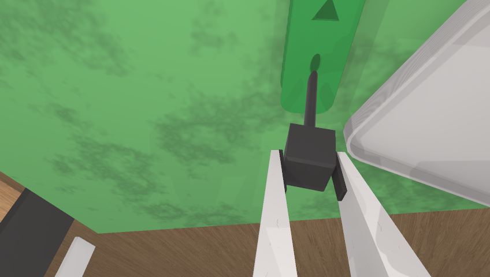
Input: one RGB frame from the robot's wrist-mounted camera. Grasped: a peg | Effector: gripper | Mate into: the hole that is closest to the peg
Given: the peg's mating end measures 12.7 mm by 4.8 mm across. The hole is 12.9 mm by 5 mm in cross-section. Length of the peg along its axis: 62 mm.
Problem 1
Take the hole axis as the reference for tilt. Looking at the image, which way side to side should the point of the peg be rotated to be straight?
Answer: Left
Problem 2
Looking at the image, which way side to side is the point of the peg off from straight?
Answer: Right
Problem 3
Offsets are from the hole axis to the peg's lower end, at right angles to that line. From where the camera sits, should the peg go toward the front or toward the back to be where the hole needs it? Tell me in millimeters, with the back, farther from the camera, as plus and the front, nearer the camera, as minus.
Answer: -1.2 mm
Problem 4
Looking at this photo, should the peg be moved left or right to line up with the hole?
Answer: It should be moved right.
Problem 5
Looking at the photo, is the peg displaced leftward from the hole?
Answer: Yes
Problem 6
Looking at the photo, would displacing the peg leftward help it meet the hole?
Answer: No
